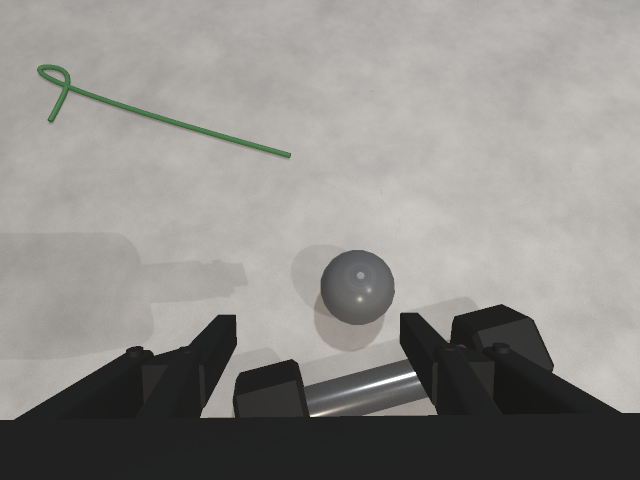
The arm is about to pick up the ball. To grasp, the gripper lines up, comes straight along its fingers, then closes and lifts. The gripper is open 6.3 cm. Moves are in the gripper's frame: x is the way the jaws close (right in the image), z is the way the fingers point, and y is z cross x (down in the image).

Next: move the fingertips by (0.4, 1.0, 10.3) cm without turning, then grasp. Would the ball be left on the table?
Yes.
